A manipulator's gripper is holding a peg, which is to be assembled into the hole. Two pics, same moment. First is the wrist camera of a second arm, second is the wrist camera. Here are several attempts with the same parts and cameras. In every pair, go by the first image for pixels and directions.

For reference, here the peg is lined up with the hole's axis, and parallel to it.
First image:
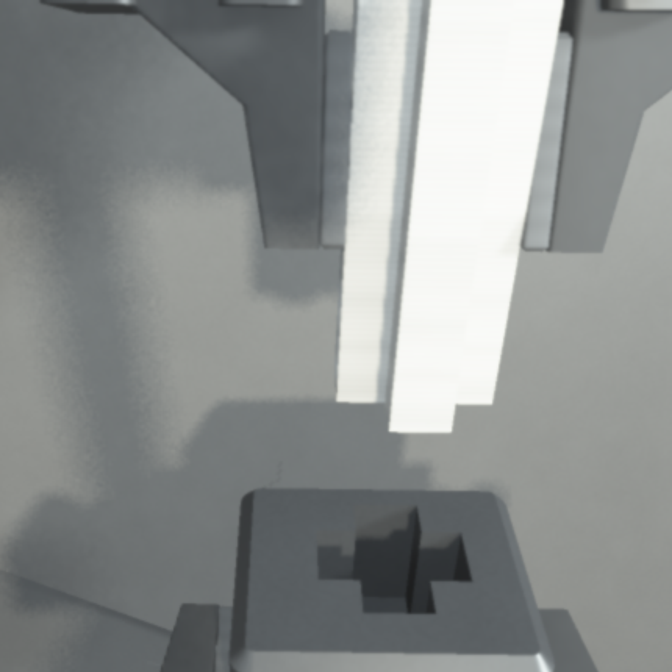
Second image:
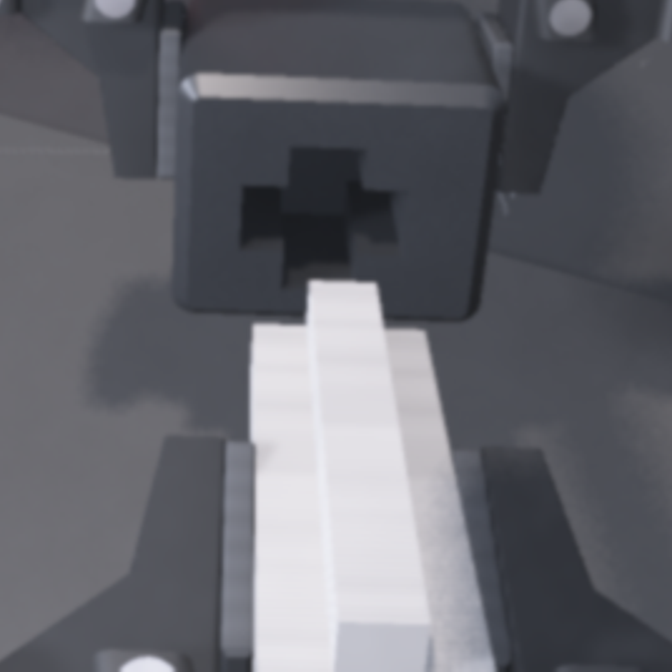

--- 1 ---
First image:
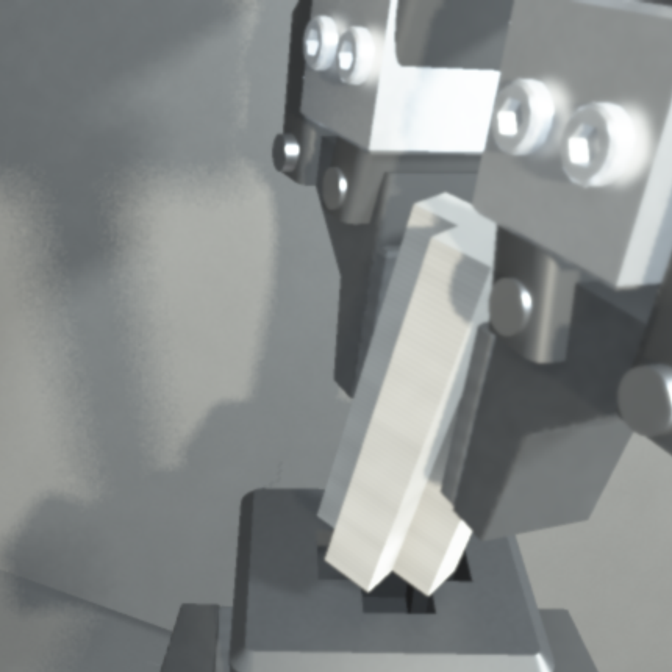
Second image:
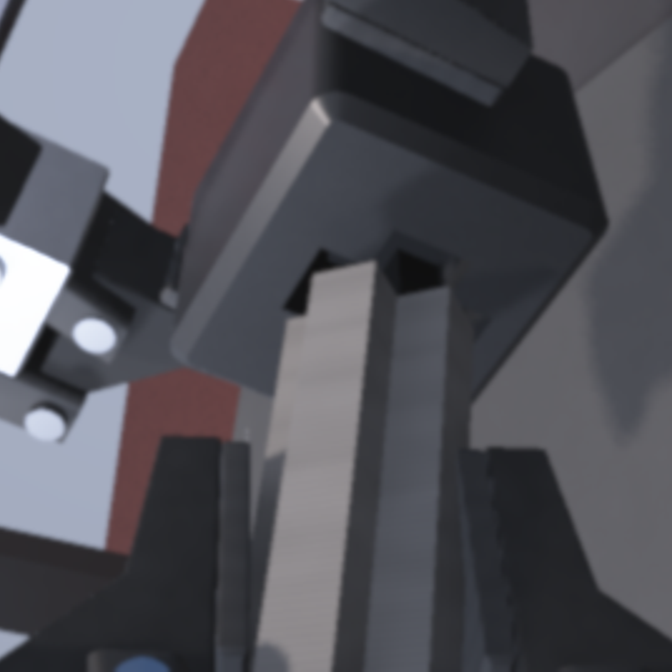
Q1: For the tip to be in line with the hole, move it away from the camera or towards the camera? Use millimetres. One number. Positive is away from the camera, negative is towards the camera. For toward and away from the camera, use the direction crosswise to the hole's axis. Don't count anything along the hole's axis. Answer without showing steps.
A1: 1.7
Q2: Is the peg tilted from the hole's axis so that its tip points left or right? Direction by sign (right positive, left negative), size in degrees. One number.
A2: -11.0
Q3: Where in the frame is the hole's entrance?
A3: [392, 555]
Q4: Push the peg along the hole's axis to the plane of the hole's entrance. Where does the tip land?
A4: [382, 564]
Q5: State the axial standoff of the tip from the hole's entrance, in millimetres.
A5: 3.7 mm

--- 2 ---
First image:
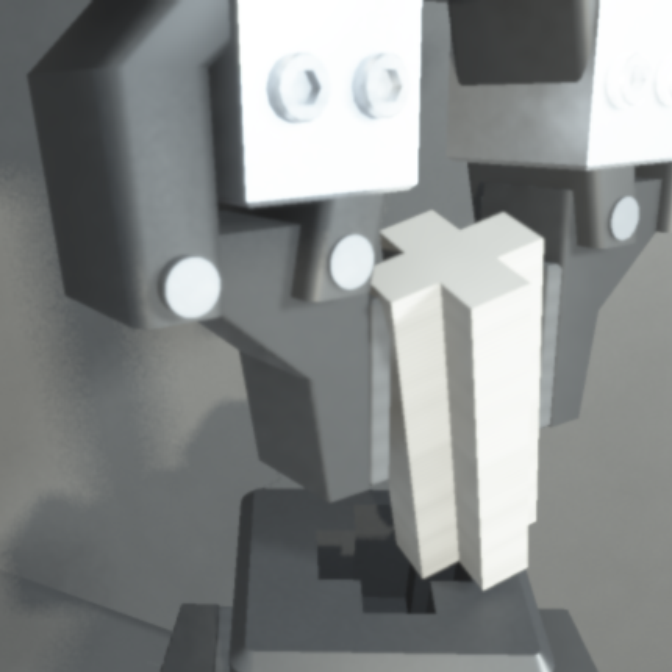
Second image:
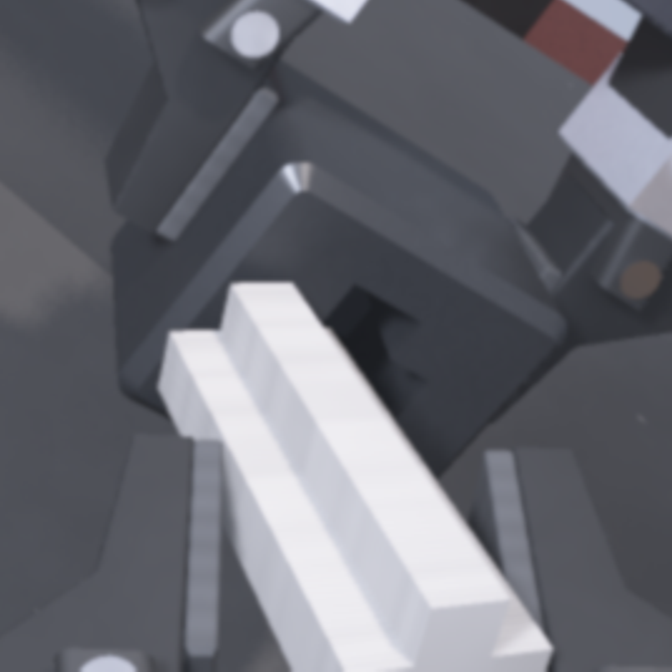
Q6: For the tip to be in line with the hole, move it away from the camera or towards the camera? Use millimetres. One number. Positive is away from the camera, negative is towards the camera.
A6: -4.2
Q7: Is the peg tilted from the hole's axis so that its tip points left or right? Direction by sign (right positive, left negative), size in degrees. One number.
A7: 8.5
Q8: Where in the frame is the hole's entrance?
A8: [392, 555]
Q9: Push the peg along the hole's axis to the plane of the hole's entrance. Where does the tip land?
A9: [464, 544]
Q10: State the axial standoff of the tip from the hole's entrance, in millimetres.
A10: 2.0 mm

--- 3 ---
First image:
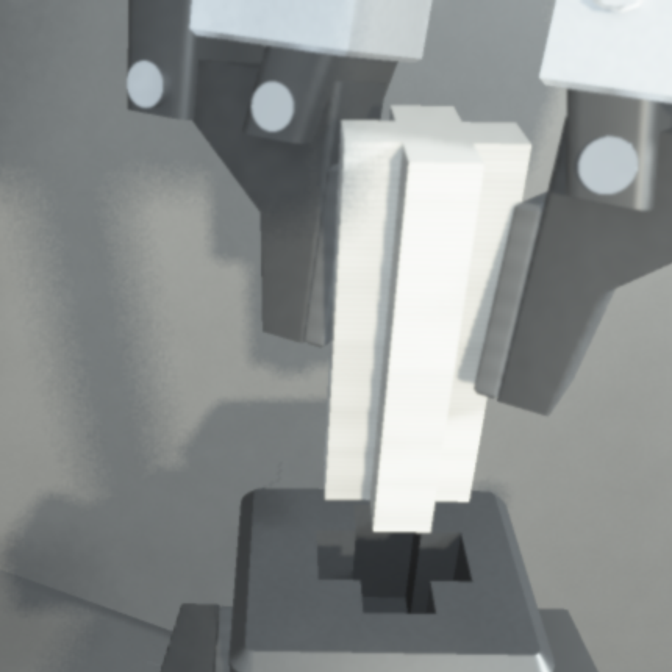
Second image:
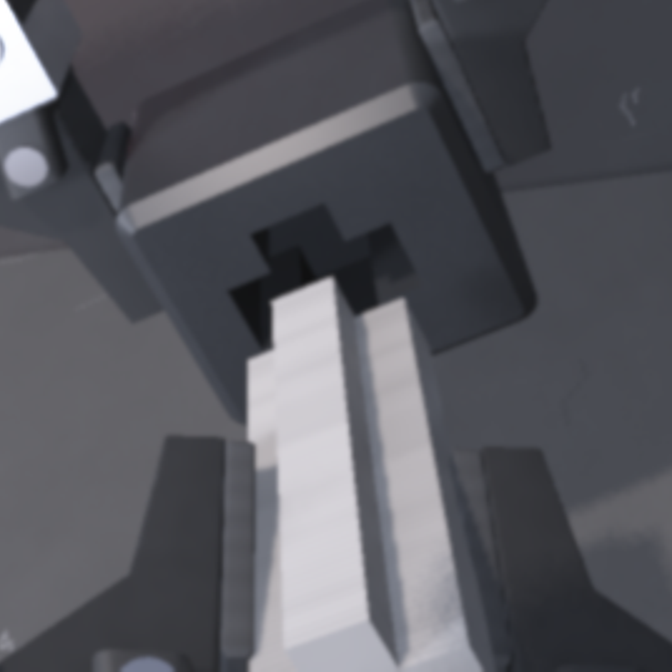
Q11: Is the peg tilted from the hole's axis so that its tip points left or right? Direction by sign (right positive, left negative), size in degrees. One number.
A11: -0.2
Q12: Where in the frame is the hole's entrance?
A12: [392, 555]
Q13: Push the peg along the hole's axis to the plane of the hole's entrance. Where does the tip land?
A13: [386, 555]
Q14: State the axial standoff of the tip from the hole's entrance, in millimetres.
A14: 11.8 mm

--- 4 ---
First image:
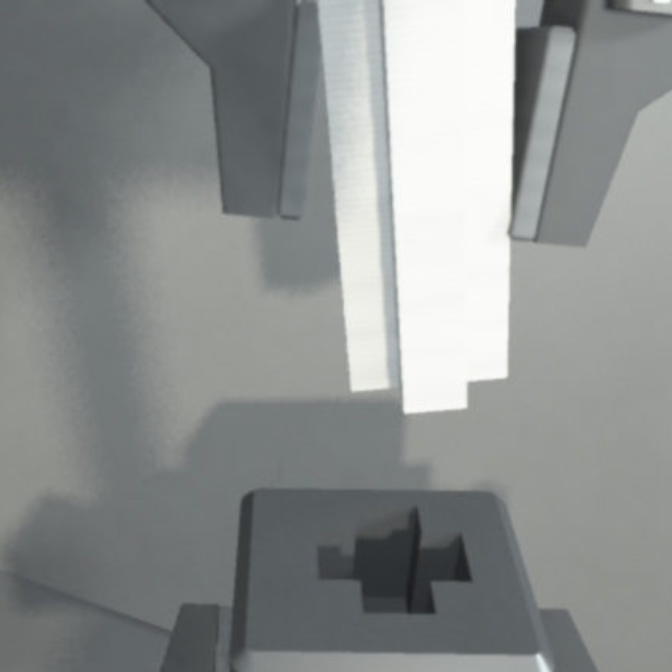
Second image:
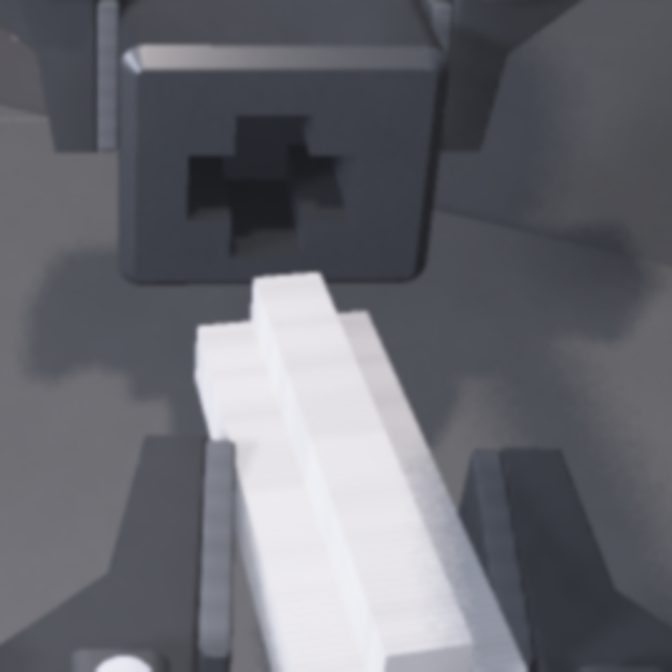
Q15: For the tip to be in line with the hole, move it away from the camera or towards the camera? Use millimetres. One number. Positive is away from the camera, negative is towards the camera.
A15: -1.6
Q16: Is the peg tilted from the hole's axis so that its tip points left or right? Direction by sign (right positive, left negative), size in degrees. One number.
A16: 7.5
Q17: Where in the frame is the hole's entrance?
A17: [392, 555]
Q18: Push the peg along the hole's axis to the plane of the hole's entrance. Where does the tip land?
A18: [403, 547]
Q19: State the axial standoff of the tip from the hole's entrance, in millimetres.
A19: 26.6 mm
